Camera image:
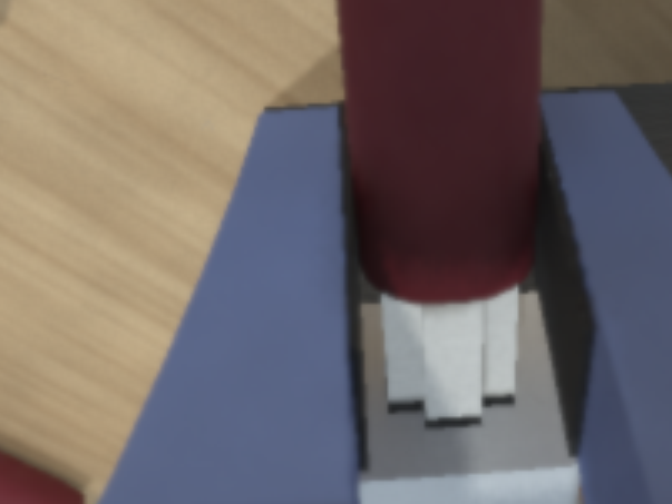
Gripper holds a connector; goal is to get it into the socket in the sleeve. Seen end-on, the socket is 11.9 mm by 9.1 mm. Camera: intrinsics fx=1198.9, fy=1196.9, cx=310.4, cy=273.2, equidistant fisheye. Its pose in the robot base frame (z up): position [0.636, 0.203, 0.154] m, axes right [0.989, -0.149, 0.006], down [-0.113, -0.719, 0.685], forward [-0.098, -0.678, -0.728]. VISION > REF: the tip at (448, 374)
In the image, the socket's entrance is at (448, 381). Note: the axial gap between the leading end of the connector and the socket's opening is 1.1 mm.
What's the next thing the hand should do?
It's lined up and straight, so slide it straight in.
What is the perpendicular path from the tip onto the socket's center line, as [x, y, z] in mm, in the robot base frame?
[0.0, 0.0, 0.0]
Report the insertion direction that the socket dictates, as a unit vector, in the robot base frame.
[-0.06, -1.00, 0.00]
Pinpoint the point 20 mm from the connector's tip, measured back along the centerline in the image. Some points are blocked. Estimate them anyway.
(445, 211)
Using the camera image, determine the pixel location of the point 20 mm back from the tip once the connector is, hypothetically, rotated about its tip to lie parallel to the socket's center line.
(446, 212)
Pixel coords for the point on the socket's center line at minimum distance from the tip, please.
(448, 373)
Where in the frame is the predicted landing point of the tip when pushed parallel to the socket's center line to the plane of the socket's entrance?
(448, 381)
